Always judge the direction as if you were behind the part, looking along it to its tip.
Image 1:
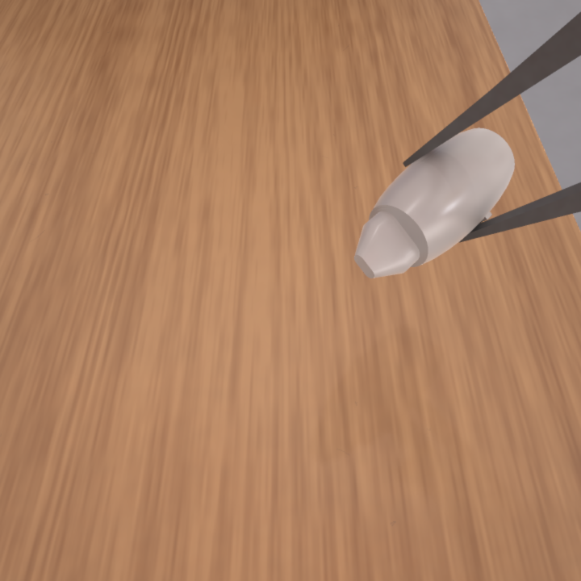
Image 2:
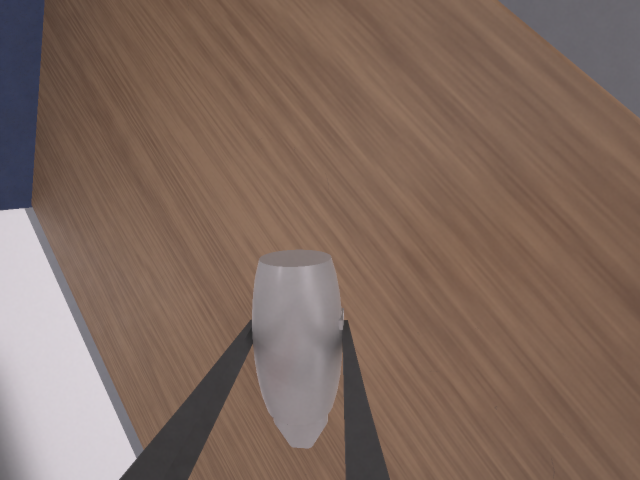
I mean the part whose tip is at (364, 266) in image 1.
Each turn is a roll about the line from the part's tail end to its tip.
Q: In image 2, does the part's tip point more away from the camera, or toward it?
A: away
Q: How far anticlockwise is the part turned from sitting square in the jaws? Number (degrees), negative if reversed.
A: -3.0
